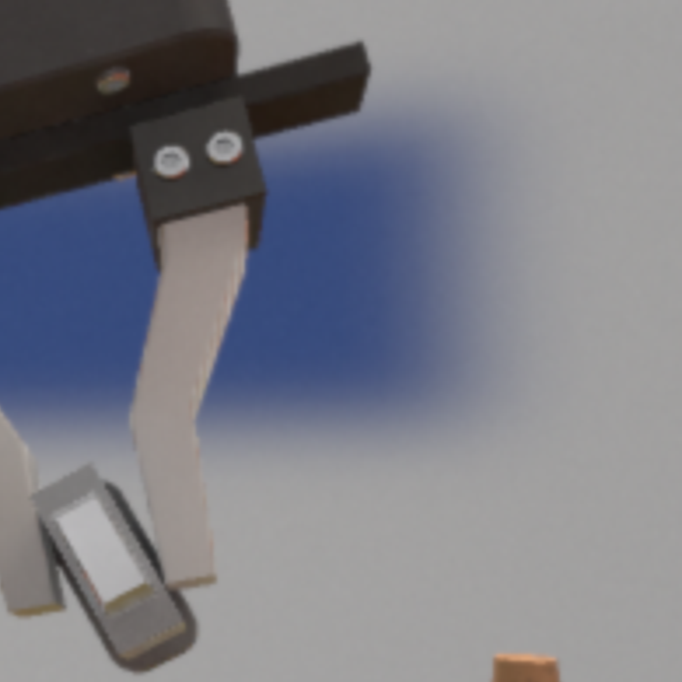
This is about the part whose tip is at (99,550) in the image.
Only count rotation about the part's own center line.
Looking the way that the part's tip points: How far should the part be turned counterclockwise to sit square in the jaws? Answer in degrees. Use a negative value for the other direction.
18
